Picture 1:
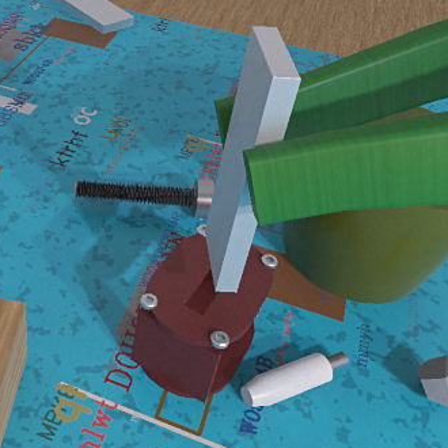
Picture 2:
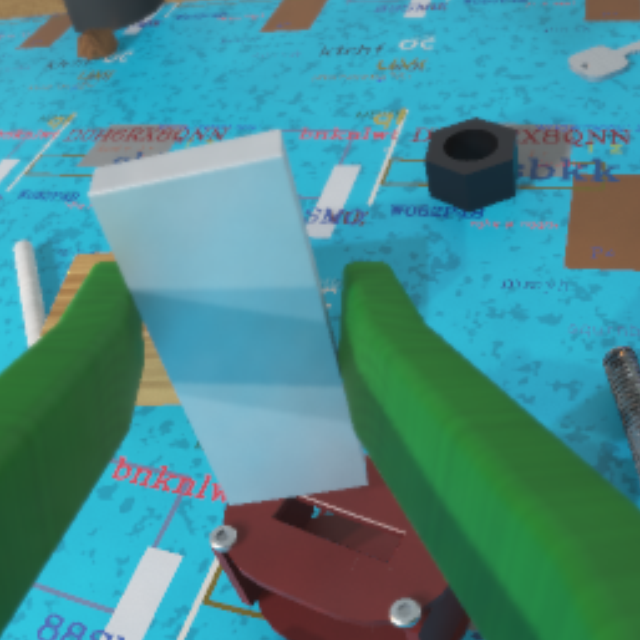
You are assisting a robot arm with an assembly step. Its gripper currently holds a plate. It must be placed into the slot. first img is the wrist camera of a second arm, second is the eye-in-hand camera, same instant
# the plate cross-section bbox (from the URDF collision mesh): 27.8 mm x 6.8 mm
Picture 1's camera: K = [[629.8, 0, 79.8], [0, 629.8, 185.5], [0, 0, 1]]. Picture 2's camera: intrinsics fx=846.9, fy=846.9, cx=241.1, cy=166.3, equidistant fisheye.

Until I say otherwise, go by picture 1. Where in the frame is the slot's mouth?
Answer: (210, 284)
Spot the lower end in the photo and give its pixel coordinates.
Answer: (219, 260)
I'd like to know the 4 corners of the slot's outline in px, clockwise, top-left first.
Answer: (217, 257), (235, 265), (202, 314), (183, 304)
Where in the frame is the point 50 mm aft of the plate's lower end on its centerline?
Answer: (251, 141)
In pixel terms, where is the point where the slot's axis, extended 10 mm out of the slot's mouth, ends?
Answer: (215, 265)
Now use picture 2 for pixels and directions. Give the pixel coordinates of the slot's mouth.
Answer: (337, 525)
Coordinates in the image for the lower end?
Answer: (297, 482)
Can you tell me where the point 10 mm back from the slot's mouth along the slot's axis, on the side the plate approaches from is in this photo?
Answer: (329, 501)
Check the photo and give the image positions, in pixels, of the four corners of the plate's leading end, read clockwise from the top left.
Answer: (230, 478), (365, 457), (368, 485), (230, 505)
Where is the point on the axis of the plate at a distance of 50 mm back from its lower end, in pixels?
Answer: (235, 308)
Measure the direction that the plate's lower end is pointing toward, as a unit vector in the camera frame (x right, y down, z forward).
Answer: [0.24, 0.81, 0.54]
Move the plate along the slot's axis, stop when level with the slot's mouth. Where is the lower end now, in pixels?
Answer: (314, 526)
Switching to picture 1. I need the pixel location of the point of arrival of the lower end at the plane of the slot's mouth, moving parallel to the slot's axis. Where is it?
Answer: (210, 294)
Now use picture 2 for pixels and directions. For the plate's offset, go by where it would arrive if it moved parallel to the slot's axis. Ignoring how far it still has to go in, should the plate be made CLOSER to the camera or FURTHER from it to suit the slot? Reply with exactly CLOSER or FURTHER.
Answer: CLOSER
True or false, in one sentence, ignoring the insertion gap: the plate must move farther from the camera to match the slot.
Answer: False, it must not move farther from the camera.
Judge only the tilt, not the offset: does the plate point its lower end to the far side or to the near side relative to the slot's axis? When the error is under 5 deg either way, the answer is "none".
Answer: none
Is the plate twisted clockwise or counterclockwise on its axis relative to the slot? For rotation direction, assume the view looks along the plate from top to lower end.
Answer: Counterclockwise
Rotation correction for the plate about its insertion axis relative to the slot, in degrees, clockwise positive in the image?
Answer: +33
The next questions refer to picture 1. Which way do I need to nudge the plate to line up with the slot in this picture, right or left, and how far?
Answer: Left, 1.0 mm
